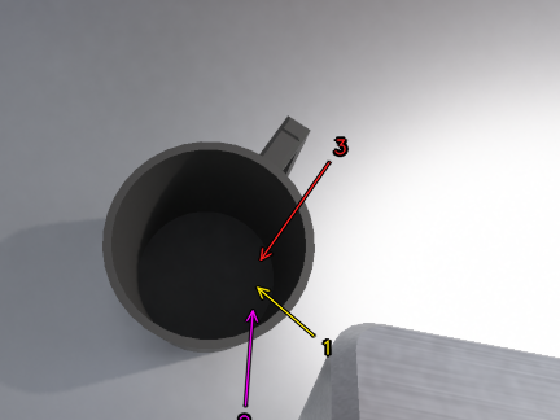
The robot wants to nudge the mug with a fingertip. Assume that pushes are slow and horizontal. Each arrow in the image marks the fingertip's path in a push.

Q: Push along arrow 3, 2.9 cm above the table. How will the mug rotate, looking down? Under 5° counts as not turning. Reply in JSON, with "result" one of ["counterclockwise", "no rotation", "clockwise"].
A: {"result": "clockwise"}
